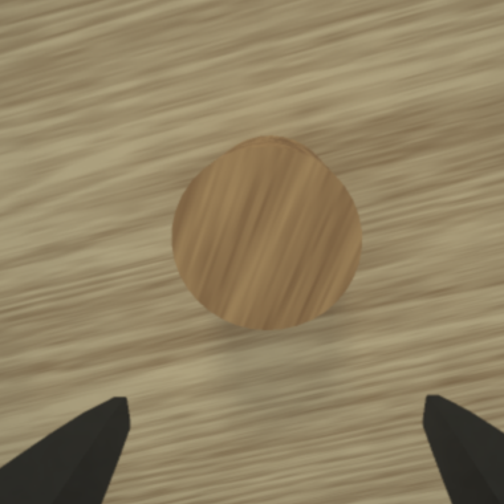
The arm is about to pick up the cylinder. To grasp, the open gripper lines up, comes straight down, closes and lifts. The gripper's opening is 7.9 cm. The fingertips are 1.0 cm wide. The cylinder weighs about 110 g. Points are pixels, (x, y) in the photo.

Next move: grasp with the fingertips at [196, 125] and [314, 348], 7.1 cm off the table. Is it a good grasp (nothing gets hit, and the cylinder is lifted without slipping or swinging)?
No
